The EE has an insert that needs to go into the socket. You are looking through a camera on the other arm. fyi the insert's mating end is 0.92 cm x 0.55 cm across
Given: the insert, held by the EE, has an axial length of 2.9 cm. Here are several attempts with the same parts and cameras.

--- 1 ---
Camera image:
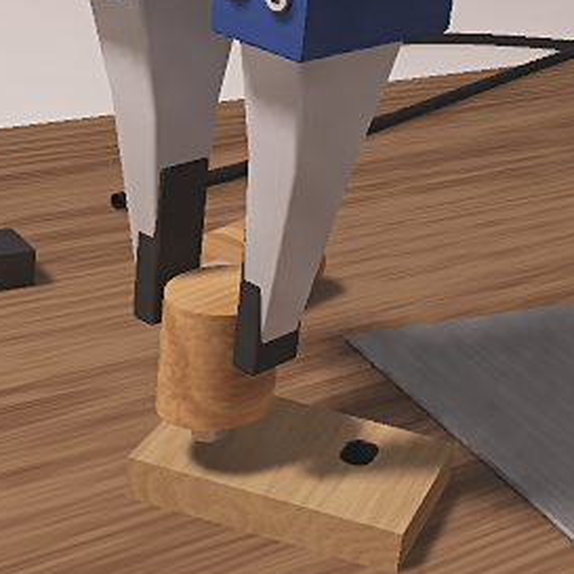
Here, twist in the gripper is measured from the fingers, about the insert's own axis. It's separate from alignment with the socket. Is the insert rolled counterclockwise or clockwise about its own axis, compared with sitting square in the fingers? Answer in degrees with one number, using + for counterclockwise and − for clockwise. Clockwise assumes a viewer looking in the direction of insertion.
0
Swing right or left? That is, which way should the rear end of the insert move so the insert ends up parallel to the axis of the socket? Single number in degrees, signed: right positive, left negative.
0

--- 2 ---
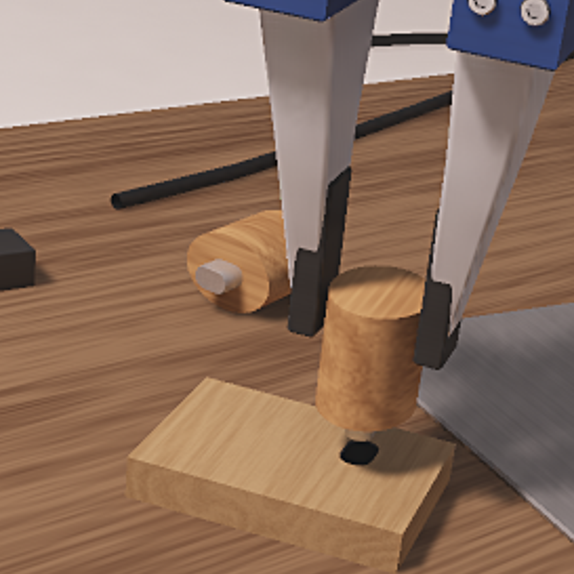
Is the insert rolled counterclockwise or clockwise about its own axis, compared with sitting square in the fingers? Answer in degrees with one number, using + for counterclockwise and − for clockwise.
0
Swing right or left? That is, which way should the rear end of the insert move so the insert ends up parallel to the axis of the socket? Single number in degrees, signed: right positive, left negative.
0

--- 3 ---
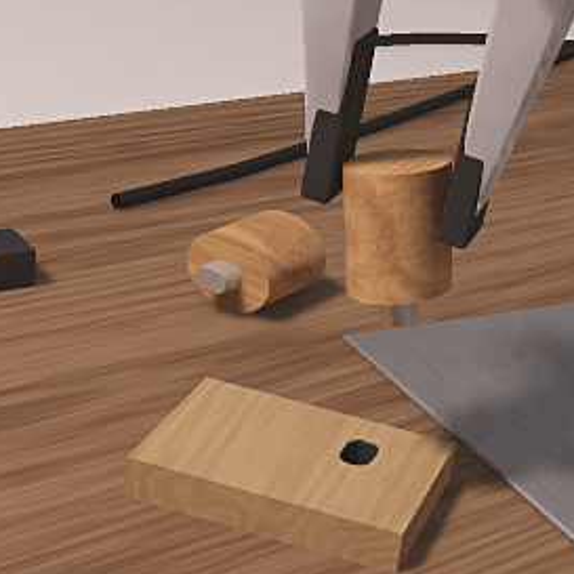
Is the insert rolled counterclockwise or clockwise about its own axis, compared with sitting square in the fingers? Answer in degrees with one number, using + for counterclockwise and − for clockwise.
-1
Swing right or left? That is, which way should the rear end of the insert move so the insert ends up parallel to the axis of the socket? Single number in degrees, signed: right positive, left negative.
9

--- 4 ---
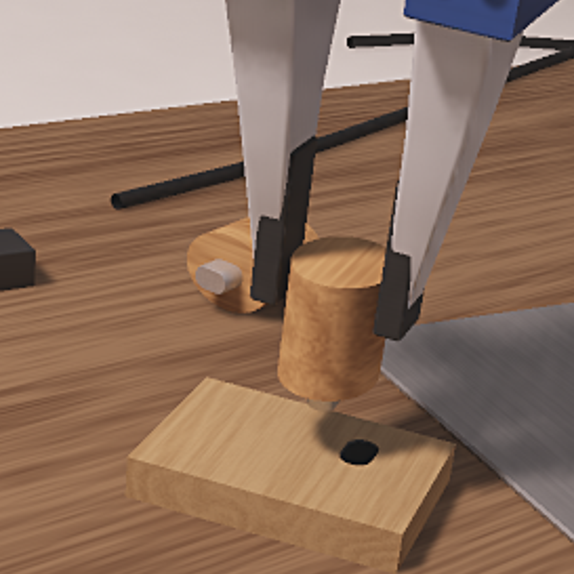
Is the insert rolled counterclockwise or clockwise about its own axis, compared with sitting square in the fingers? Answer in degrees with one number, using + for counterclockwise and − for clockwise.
0
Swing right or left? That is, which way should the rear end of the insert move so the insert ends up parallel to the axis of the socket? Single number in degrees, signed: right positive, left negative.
-1

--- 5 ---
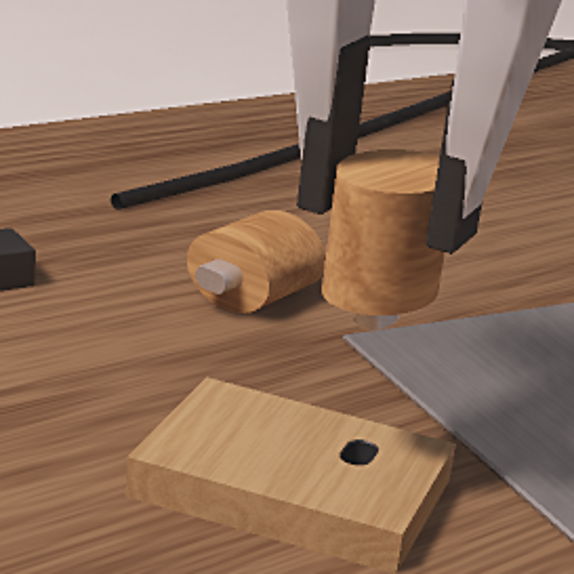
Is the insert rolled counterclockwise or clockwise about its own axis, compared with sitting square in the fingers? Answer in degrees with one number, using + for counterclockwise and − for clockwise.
-16
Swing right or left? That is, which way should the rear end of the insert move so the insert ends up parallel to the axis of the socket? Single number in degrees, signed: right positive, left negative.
0
